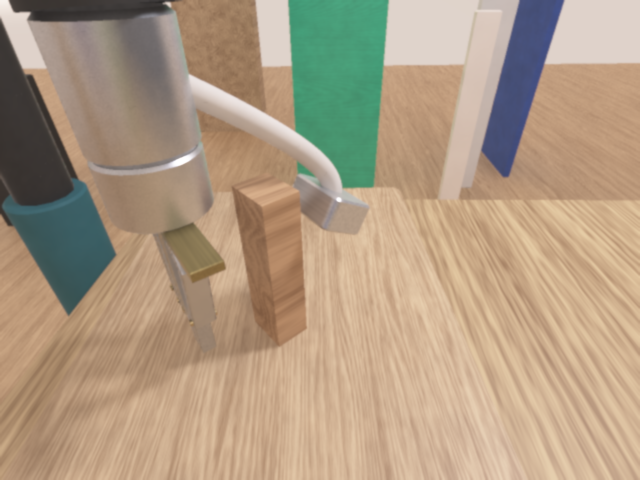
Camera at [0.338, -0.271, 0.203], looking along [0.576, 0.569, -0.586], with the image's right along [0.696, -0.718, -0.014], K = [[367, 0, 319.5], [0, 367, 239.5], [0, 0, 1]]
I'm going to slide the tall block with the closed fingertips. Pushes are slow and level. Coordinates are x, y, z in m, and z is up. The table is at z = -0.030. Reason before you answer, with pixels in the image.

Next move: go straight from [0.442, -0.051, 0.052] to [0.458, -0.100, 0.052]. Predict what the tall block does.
Center of mass: [273, 266]
Path: [207, 226] to [266, 243]
The push is 0.082 m up, and the edge of the base is 0.020 m past the center of mass.
Tipping takes table friction over about 0.2, and most tables have more.
Answer: It starts to tip over.
